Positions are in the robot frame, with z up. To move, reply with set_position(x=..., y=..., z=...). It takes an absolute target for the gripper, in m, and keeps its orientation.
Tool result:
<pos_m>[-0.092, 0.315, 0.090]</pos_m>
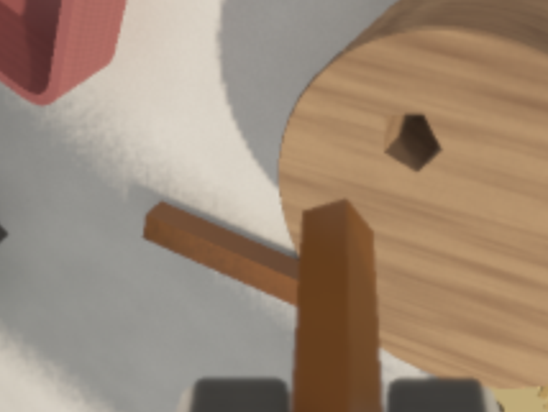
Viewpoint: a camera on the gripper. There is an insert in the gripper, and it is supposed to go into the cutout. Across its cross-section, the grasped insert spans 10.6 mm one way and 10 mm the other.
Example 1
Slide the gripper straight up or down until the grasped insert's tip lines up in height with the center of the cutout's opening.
set_position(x=-0.092, y=0.315, z=0.062)
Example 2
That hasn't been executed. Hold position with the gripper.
set_position(x=-0.092, y=0.315, z=0.090)
